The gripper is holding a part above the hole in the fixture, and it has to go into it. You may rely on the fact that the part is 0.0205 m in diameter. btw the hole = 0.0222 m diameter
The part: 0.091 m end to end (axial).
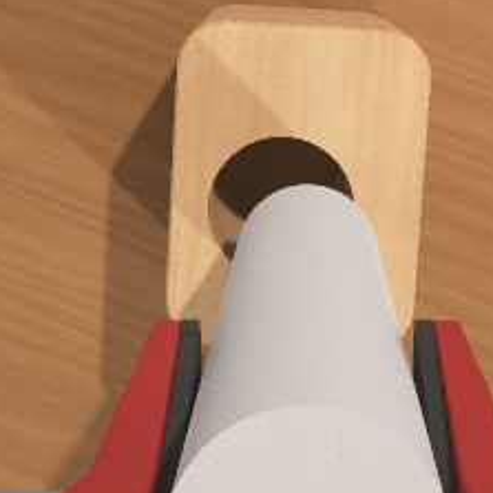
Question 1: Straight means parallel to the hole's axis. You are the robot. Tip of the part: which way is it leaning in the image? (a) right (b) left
a
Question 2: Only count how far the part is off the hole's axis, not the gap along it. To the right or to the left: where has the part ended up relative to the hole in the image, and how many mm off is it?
To the right, 3.8 mm
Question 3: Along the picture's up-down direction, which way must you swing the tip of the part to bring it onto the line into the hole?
Upward
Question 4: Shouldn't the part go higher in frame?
Yes
